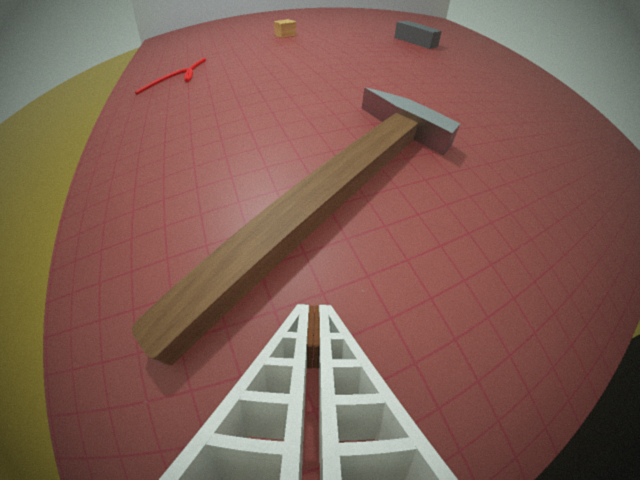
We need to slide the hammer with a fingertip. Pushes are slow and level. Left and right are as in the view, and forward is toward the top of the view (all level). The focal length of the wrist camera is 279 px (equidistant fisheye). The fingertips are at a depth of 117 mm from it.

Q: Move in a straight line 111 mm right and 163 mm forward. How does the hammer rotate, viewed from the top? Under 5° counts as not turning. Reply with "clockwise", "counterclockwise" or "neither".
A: counterclockwise

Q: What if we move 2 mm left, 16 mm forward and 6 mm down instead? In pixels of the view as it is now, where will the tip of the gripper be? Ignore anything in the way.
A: (309, 287)

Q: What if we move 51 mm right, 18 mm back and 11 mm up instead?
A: (440, 345)
